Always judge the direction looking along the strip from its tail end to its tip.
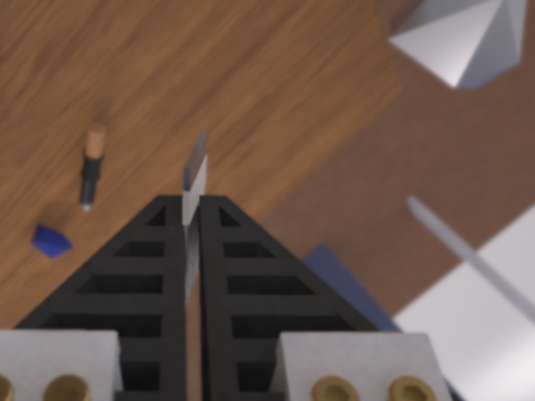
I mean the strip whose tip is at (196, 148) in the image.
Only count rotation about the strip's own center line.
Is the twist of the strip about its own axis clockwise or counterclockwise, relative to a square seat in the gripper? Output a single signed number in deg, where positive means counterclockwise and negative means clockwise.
12
